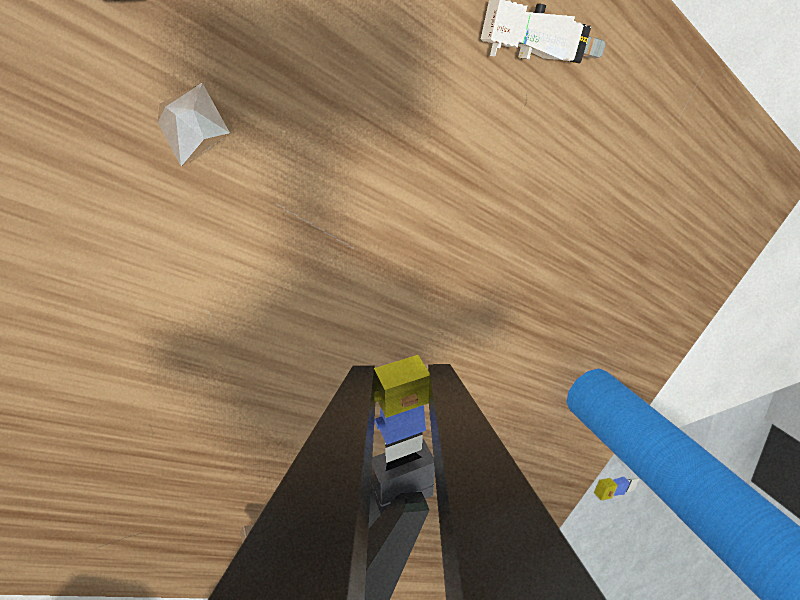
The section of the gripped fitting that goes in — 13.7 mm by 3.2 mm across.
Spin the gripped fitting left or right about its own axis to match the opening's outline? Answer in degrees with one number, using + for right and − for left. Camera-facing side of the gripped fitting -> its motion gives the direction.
0
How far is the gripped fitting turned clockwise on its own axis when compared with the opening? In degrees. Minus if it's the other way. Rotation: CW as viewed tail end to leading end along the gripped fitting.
0
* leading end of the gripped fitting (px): [402, 452]
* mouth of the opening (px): [402, 460]
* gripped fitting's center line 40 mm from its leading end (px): [402, 376]
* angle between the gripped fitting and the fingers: 71 degrees
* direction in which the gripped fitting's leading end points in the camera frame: [0.00, 0.77, 0.63]
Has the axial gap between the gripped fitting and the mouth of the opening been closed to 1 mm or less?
no
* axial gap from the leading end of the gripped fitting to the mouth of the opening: 5 mm
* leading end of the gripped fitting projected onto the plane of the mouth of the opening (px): [402, 460]
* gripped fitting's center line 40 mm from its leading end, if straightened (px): [401, 377]
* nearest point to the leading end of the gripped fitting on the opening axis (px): [402, 452]
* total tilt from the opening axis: 0 degrees
